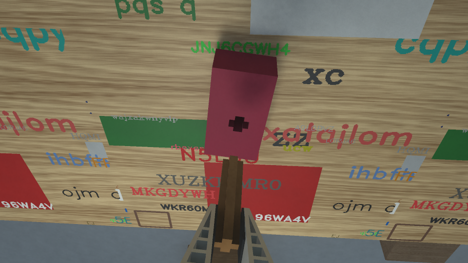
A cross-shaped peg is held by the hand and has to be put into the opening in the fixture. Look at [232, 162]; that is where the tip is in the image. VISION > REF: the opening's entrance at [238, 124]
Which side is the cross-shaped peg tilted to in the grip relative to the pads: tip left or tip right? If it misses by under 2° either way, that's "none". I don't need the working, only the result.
none
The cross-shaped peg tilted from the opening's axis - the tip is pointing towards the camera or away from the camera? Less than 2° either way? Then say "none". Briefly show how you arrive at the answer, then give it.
If it were straight, the cross-shaped peg would be seen about 47° from end-on
It's seen about 48° from end-on
Its tail end leans 48 - 47 = 1° away from the camera, so its tip points towards the camera
Final answer: none
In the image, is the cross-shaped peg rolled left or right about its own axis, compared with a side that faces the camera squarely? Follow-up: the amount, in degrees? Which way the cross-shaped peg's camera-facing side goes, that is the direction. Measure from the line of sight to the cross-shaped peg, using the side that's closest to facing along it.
4° right
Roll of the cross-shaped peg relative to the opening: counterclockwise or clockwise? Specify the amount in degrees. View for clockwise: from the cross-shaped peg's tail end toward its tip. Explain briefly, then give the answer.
Across its tip, its midline runs from [222, 161] to [242, 163]
Matched to the opening, that would run from [222, 161] to [242, 163]
So it's rolled about 0°
Final answer: 0°
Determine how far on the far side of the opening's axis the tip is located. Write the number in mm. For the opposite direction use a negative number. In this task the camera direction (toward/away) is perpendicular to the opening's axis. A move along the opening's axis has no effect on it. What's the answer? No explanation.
-2.4
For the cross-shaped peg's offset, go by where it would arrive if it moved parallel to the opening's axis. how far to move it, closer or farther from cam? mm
farther, 2.4 mm
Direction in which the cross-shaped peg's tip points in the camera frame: [0.06, -0.67, 0.74]
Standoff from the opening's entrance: 41.4 mm
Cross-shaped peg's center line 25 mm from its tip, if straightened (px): [230, 193]
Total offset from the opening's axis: 3.1 mm
